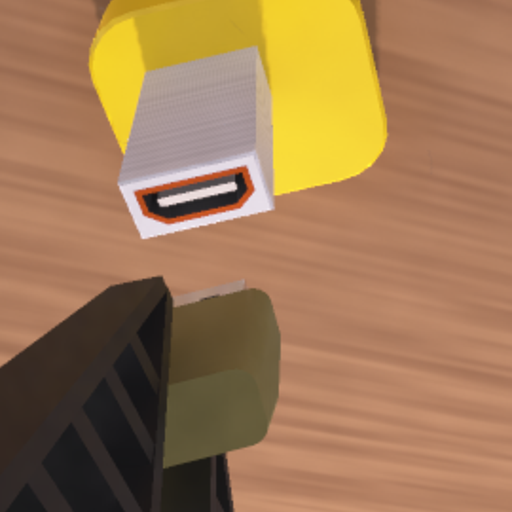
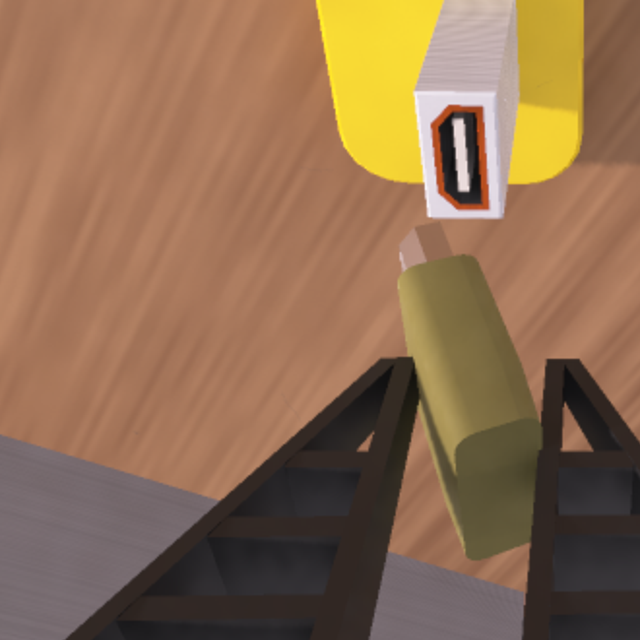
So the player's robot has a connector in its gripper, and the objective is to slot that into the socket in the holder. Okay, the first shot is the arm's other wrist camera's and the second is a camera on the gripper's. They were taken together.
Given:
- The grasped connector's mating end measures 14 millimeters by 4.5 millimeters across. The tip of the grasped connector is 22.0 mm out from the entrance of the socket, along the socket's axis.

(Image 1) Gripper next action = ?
Swing the connector's back end 5° right and 21° away from the camera, pivoting on its tip. Shift the connector 1 mm left and 1 mm toward the camera. Then guide it straight in.

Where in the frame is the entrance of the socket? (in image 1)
(197, 197)

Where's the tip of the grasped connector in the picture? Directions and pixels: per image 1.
(192, 310)

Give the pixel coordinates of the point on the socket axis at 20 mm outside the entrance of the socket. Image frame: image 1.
(186, 291)

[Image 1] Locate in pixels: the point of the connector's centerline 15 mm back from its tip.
(176, 361)

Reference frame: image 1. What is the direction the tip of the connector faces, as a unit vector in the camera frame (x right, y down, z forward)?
[-0.06, -0.20, 0.98]

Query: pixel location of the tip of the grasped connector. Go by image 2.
(423, 272)

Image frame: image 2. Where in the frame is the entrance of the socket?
(460, 159)

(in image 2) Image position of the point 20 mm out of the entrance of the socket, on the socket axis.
(439, 257)

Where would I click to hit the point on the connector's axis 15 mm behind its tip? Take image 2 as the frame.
(459, 372)

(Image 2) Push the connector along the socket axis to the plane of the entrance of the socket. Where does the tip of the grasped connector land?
(449, 162)

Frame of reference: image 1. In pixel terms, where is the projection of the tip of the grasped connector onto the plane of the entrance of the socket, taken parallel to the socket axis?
(203, 205)
